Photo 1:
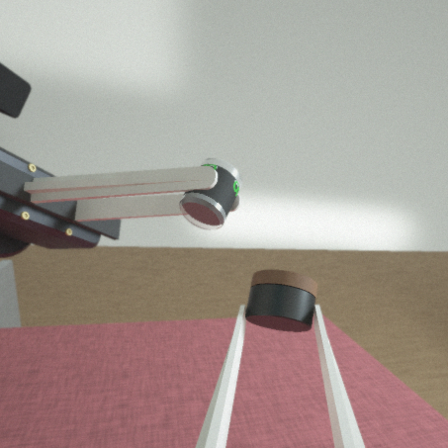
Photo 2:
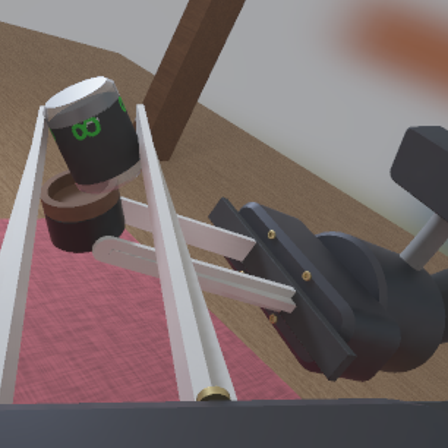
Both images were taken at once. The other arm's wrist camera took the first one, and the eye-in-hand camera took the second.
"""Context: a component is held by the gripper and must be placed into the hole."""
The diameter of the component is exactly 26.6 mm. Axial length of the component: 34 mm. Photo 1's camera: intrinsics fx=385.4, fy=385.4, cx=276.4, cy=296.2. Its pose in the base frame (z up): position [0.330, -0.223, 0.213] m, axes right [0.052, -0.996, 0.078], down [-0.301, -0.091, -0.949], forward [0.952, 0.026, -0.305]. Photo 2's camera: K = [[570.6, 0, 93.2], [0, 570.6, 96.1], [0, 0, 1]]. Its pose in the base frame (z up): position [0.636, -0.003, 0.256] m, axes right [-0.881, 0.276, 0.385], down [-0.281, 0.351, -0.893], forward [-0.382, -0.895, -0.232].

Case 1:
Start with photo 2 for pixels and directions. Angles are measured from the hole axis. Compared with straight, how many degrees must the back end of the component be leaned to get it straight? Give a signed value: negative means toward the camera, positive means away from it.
-6°
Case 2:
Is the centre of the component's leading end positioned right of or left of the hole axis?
right
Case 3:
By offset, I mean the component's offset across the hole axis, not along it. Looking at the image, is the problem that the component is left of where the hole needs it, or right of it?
It's right of it.
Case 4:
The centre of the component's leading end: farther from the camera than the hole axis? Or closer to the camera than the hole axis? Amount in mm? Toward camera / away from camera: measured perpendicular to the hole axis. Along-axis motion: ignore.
50.2 mm closer
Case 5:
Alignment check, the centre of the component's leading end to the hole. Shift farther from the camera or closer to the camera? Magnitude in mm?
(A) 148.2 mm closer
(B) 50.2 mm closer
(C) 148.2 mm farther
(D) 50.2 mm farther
D
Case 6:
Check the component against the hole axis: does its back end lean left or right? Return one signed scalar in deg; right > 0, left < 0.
-13
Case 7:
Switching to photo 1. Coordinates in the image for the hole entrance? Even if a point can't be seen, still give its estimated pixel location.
[284, 281]
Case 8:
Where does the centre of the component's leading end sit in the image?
[200, 216]
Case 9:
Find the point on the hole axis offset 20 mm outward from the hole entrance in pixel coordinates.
[290, 247]
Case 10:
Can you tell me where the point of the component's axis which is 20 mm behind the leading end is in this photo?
[213, 190]
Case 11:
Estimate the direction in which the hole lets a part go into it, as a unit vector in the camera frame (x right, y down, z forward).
[-0.16, 0.95, -0.27]
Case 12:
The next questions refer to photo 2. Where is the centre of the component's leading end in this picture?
[114, 176]
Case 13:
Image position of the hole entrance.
[78, 185]
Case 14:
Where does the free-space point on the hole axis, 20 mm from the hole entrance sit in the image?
[69, 146]
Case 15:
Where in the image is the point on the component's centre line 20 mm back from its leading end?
[91, 127]
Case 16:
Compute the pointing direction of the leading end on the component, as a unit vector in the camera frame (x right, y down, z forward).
[0.40, 0.88, 0.25]
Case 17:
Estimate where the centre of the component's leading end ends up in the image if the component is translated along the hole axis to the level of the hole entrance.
[126, 241]
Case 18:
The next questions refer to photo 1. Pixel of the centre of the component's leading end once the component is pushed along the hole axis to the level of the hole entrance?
[189, 263]
